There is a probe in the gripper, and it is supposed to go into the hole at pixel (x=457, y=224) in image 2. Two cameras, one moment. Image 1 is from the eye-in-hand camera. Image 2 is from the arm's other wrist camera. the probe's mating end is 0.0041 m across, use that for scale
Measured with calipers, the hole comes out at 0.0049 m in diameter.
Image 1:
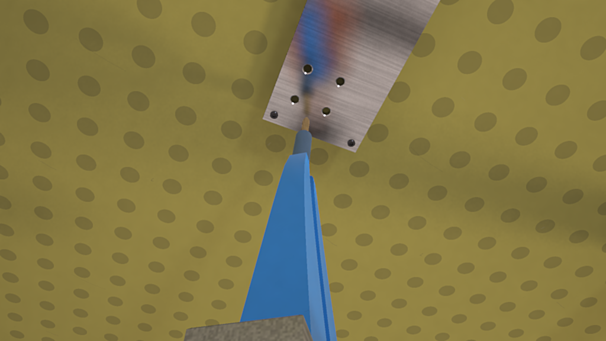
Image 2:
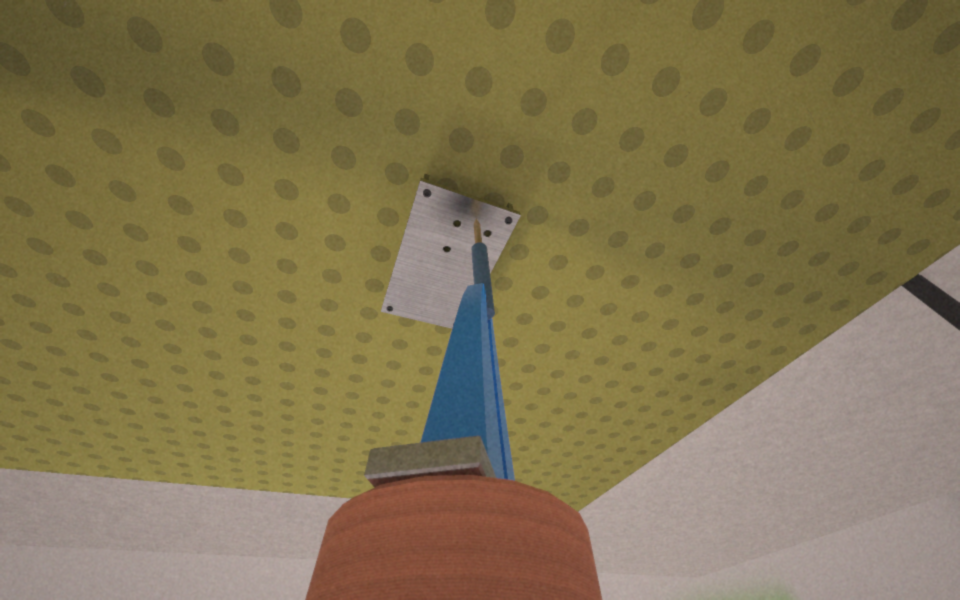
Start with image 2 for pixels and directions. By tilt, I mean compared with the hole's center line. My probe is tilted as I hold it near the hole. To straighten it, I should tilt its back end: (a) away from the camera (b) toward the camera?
b

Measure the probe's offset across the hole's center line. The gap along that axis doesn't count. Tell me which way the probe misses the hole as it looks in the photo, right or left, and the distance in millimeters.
Right, 11.5 millimeters

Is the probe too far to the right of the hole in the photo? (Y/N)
Y

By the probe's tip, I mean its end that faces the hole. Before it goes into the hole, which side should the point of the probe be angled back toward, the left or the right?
It should be angled back toward the right.

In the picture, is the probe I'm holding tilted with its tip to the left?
Yes

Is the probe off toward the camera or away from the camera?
toward the camera

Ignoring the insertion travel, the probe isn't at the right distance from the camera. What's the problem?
It's too close to the camera.
